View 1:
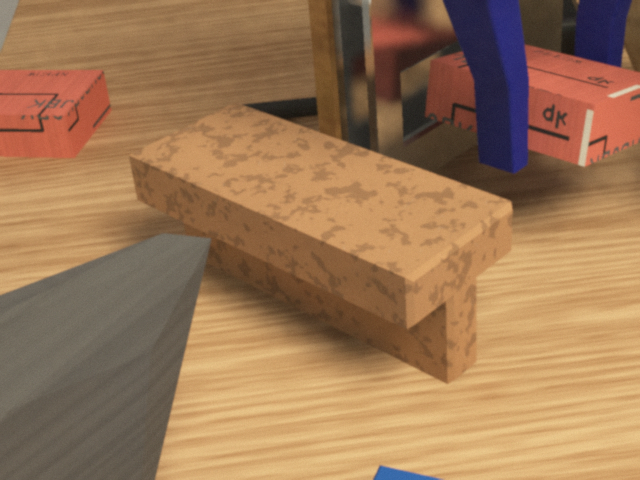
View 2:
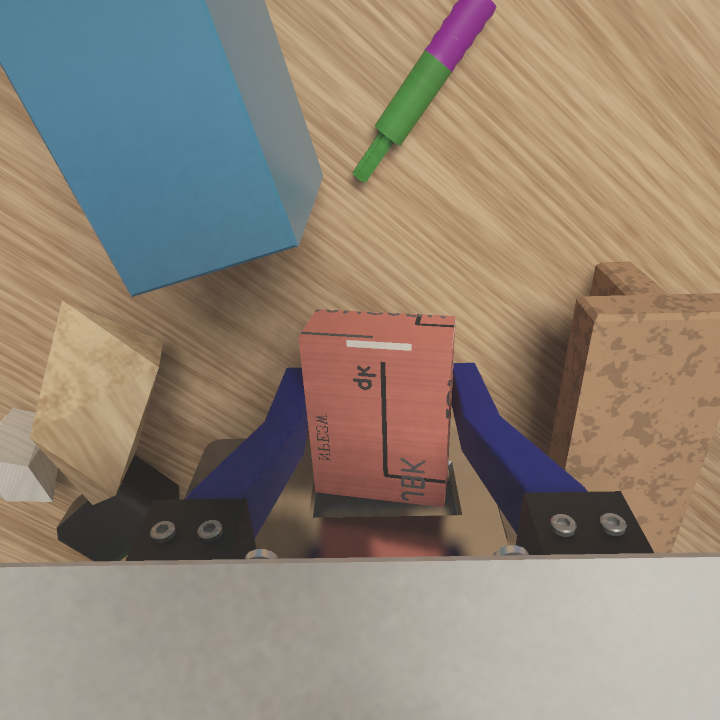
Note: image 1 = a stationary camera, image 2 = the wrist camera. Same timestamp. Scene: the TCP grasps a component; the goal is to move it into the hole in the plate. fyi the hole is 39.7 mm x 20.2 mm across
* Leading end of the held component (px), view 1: (467, 77)
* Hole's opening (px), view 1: (449, 83)
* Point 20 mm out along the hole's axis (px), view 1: (510, 100)
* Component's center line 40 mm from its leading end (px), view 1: (597, 113)
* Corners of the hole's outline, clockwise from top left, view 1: (402, 74), (491, 25), (491, 90), (405, 143)
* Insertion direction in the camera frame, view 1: [-0.73, -0.32, 0.60]
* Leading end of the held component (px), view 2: (383, 480)
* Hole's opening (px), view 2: (384, 487)
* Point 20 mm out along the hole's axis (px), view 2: (382, 432)
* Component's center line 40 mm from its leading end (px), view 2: (379, 355)
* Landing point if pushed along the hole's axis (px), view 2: (383, 495)
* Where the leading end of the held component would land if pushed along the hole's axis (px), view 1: (449, 72)

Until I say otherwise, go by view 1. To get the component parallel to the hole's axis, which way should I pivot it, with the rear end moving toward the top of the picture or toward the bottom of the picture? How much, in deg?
0 deg

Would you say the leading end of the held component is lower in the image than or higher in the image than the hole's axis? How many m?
Higher, 0.0028 m

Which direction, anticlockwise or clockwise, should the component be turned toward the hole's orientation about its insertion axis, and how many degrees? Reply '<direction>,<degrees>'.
anticlockwise,11

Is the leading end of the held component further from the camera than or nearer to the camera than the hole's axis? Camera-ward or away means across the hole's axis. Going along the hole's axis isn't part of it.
Nearer

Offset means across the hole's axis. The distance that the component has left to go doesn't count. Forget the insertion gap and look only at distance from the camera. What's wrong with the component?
Too close to the camera.

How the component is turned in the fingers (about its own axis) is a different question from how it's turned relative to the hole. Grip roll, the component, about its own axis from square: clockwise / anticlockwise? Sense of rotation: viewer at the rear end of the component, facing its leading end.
Clockwise

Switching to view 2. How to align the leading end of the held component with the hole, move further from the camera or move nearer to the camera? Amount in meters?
Further, 0.0031 m

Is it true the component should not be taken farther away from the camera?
No
